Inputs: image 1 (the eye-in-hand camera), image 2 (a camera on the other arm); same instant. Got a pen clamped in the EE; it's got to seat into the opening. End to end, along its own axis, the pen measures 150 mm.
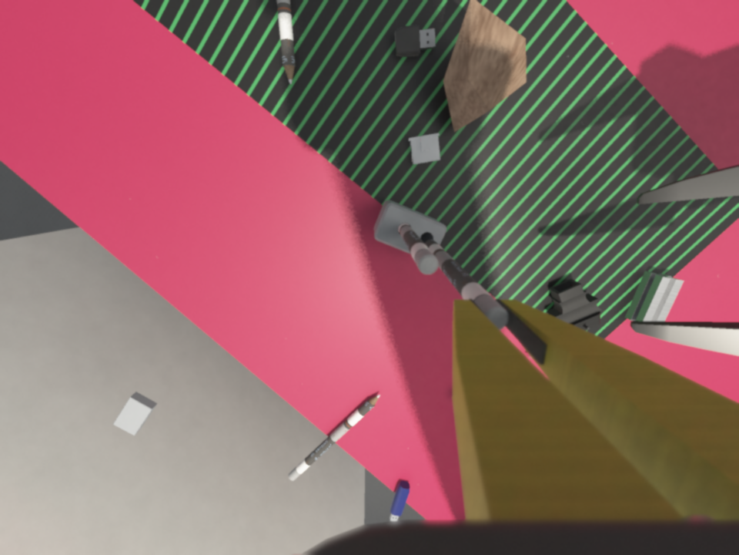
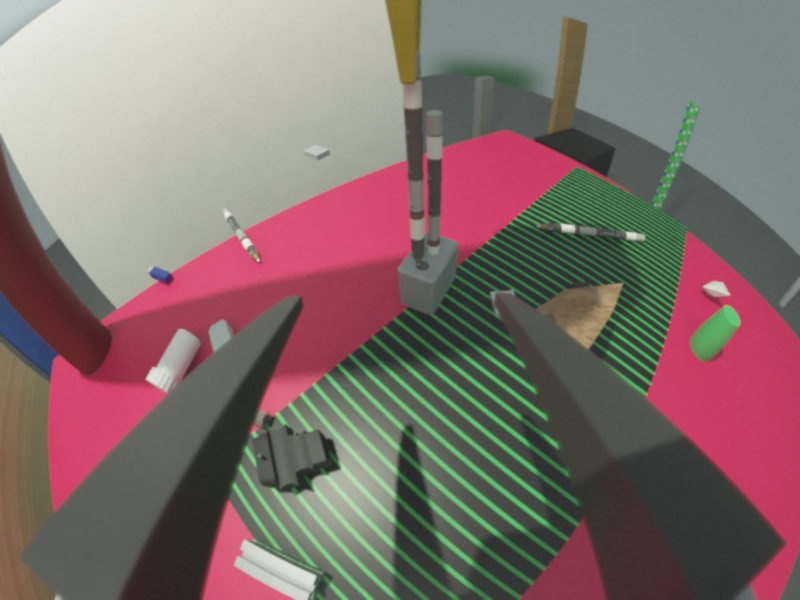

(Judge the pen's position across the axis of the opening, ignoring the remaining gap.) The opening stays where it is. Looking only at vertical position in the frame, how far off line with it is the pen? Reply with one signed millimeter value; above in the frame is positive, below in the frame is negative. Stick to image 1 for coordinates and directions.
-3.3 mm

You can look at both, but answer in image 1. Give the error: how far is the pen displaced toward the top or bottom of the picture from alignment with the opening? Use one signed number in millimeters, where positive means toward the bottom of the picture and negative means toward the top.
+3.3 mm
